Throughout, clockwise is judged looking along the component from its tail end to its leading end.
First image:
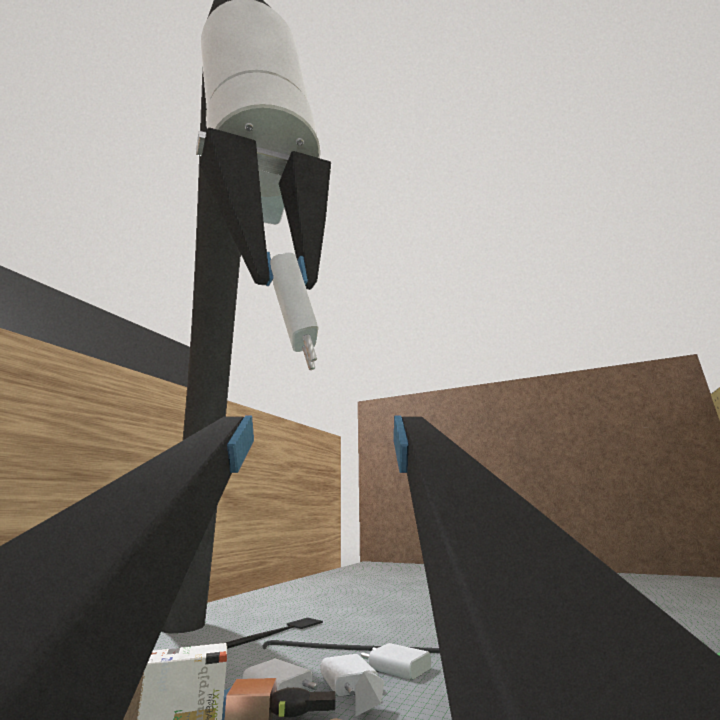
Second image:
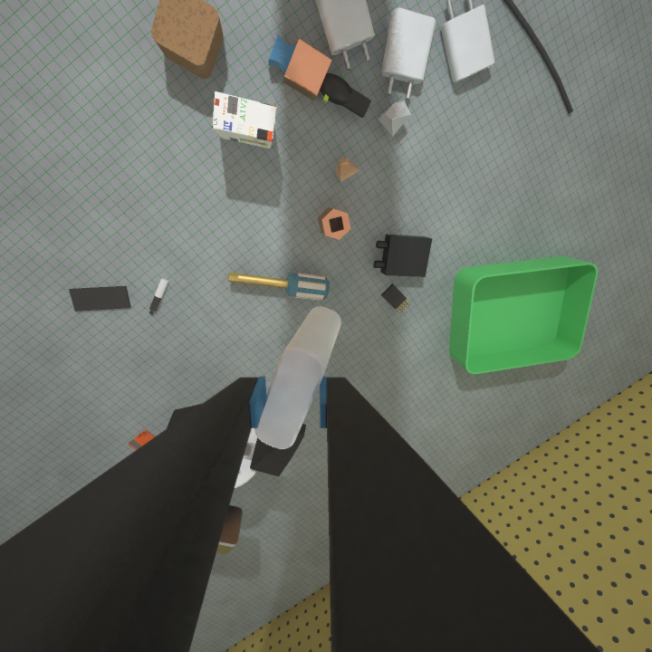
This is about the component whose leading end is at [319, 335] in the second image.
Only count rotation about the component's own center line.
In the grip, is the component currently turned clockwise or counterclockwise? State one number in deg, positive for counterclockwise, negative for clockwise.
-21
